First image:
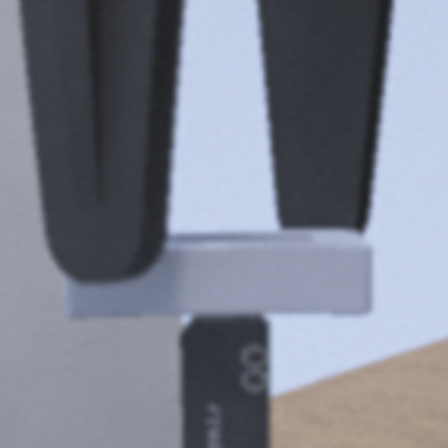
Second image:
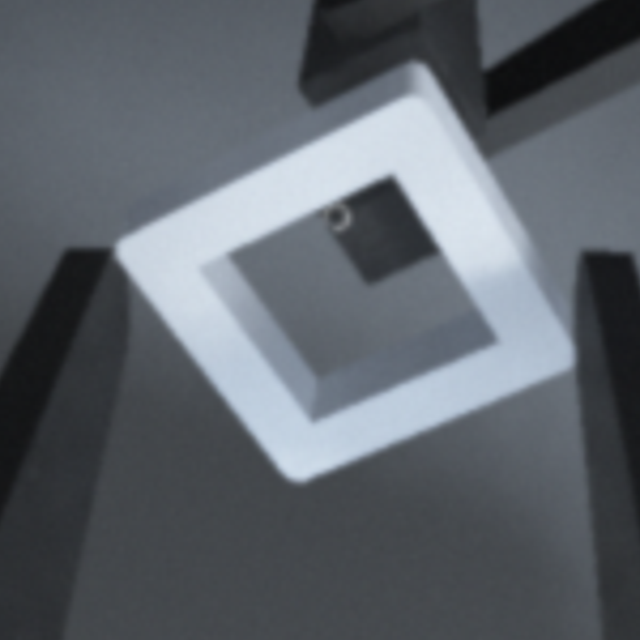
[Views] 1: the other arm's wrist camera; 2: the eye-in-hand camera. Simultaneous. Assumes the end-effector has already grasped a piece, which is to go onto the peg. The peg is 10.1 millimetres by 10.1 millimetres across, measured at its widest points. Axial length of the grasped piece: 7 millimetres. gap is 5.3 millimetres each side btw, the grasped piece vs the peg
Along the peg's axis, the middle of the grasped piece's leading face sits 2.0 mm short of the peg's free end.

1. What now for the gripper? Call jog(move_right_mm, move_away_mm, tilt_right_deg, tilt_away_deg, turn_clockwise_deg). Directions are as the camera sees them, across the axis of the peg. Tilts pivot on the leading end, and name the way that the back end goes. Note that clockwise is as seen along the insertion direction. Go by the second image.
jog(3.0, -2.3, 0, 0, 0)

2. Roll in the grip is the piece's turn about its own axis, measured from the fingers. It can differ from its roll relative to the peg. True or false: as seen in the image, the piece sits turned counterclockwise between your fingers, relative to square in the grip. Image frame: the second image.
True

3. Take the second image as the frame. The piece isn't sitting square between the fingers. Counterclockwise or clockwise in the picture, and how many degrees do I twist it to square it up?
Clockwise, 29.1°

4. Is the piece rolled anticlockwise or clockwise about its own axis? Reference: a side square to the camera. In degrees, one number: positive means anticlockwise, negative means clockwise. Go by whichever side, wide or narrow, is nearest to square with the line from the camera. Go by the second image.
+34.0
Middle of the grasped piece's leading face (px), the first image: (225, 298)
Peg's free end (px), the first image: (226, 318)
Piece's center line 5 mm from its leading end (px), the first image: (224, 256)
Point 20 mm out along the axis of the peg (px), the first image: (225, 146)
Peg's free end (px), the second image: (386, 234)
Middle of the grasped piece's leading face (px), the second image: (353, 263)
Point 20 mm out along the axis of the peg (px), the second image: (379, 356)
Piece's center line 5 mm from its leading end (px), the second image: (351, 291)
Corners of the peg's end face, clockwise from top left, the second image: (330, 220), (402, 186), (441, 248), (371, 280)
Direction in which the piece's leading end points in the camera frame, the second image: [0.03, -0.55, 0.83]
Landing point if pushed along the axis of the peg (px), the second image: (354, 252)
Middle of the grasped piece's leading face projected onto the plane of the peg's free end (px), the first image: (225, 314)
